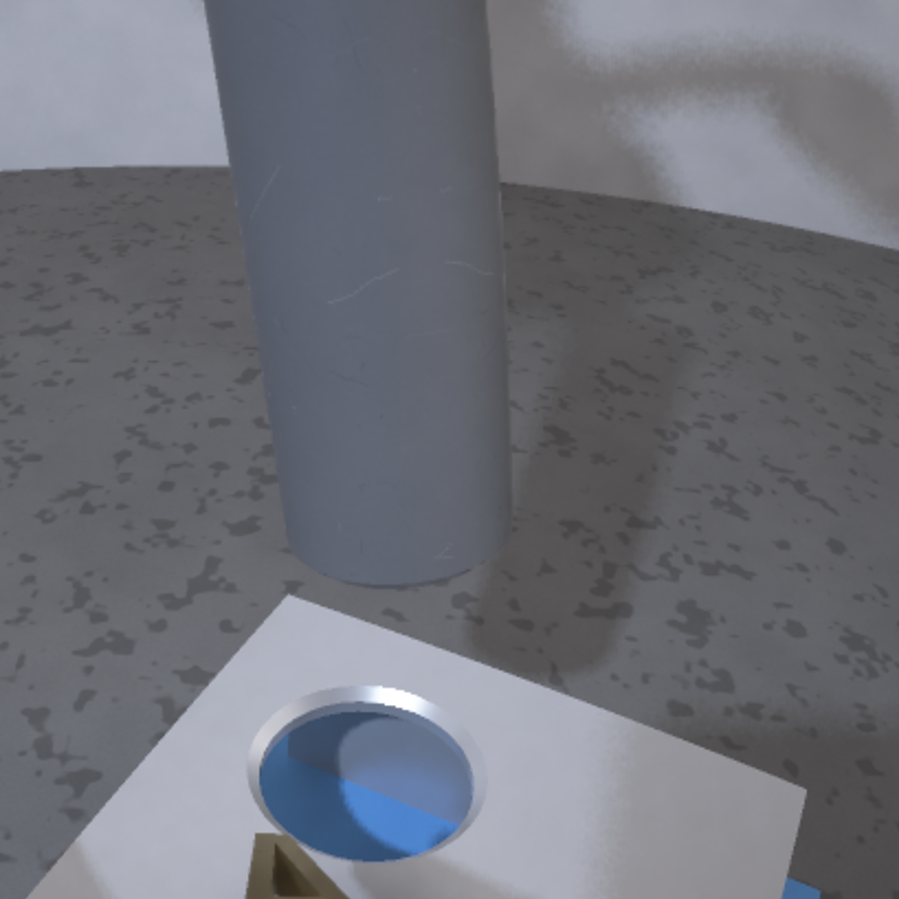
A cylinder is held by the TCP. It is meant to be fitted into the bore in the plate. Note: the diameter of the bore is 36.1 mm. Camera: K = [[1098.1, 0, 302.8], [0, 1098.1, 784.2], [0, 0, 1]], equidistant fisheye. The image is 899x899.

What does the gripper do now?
Swing the cylinder's upper end 9° to the right and 4° nearer to the camera, pivoting on its lower end. Then push it straight in.
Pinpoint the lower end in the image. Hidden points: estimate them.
(400, 536)
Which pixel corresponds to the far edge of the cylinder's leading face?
(405, 491)
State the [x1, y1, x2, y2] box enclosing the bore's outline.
[259, 694, 475, 853]
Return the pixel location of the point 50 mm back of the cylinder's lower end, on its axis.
(365, 174)
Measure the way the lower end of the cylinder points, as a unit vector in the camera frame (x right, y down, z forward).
[0.12, 0.73, 0.67]
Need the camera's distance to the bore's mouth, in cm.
18.2 cm
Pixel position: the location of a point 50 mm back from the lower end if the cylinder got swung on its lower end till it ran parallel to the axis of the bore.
(434, 182)
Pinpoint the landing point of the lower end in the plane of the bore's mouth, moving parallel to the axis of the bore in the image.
(375, 768)
